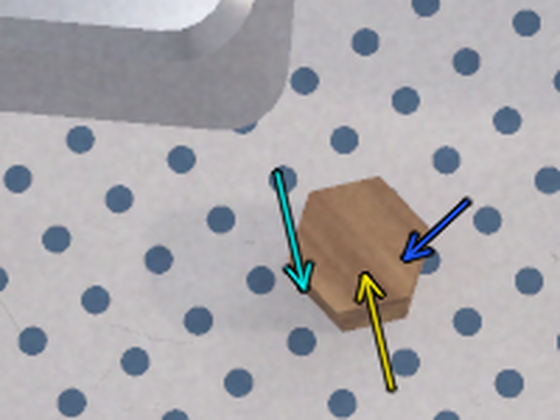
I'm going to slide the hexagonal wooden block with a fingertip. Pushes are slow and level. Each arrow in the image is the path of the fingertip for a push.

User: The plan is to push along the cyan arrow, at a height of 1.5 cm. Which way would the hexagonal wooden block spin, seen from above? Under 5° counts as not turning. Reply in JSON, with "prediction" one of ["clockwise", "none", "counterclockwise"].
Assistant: {"prediction": "counterclockwise"}
